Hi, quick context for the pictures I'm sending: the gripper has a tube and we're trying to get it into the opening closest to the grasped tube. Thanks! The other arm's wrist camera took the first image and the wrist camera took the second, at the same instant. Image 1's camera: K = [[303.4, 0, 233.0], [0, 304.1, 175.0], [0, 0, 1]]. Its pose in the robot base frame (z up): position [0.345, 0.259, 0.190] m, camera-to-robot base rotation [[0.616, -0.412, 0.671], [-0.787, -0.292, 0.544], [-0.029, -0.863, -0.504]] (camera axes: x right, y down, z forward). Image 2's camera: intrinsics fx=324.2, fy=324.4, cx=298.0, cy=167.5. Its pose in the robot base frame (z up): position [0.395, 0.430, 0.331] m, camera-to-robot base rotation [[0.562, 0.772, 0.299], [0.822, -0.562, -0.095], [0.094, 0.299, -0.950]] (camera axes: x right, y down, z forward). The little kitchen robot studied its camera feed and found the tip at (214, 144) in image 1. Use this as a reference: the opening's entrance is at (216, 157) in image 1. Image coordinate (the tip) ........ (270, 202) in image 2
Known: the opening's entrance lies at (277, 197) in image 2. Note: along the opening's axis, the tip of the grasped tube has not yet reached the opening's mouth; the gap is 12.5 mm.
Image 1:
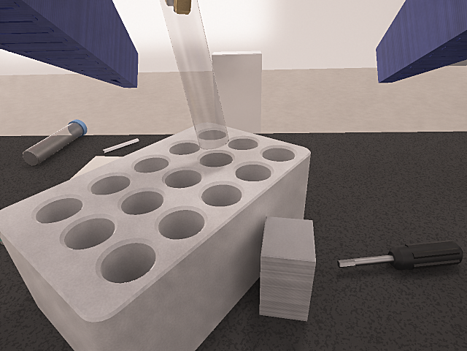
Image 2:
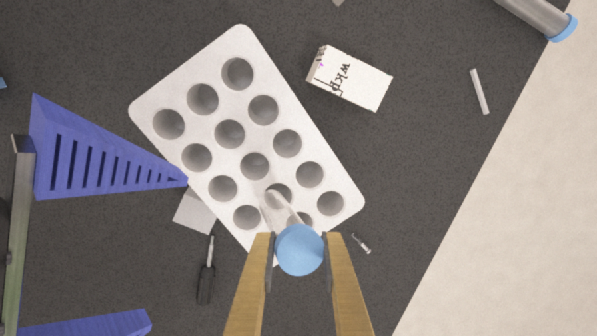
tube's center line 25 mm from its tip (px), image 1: (204, 104)
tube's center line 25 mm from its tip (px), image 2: (276, 211)
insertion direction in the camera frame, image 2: [-0.09, -0.30, 0.95]
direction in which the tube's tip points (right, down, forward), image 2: [-0.23, -0.15, 0.96]
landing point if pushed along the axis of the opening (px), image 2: (270, 195)
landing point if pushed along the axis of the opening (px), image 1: (215, 161)
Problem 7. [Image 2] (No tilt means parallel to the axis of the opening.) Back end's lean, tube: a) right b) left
a
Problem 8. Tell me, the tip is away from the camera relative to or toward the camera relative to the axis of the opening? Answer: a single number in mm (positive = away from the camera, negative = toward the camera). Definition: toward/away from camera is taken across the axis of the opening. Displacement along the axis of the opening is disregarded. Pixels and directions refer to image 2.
-2
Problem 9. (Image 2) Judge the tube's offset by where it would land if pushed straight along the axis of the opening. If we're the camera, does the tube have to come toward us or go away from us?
away from us
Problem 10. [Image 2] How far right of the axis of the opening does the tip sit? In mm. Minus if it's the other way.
-6
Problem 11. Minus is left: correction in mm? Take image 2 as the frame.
6 mm
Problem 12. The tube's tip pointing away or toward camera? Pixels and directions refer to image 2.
away
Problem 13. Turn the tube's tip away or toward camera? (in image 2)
toward
